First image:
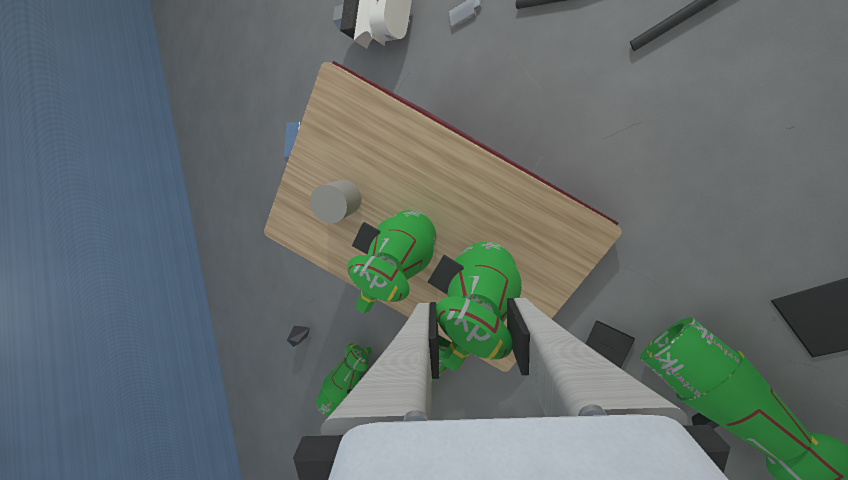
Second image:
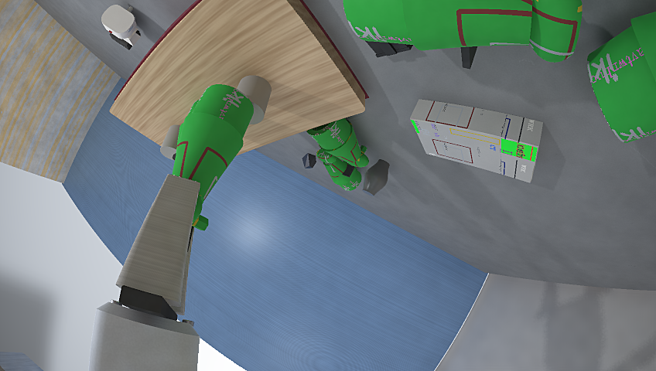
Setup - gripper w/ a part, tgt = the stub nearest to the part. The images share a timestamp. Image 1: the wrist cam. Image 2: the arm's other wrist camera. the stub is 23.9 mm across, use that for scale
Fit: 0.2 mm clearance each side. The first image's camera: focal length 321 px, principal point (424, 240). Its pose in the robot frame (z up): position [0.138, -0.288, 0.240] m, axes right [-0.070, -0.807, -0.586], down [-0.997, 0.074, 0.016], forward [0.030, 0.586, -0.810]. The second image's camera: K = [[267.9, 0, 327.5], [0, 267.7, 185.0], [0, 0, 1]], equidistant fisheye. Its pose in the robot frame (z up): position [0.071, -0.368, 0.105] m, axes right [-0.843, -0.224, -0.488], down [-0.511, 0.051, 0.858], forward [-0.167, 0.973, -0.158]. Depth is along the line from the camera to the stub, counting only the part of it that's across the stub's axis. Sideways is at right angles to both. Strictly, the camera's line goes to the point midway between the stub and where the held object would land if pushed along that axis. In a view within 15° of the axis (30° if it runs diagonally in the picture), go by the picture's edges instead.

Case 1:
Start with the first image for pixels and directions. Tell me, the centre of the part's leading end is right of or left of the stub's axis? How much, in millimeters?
right, 5 mm

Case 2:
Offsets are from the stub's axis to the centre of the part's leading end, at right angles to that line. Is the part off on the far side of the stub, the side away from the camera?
No

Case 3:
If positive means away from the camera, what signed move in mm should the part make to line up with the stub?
+13 mm

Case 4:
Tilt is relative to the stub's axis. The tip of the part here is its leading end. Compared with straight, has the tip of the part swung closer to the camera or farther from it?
farther

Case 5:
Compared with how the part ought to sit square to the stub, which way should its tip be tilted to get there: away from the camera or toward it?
Toward it

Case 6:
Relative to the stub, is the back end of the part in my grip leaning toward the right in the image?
No

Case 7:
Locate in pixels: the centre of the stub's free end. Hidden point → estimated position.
(476, 289)

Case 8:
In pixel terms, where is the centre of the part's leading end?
(485, 270)

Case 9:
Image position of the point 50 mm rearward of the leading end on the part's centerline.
(478, 305)

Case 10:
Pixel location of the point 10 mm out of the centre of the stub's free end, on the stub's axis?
(476, 296)

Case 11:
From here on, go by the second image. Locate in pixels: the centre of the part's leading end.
(228, 103)

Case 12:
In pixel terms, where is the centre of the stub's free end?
(246, 112)

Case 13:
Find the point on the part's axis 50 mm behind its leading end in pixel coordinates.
(195, 172)

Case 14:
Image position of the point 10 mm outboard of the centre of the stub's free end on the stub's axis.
(242, 124)

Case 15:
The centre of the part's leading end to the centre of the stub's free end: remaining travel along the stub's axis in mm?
2 mm

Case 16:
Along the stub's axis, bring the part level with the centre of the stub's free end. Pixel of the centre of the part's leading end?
(229, 101)

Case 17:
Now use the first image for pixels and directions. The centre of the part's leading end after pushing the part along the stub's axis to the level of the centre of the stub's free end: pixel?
(485, 269)
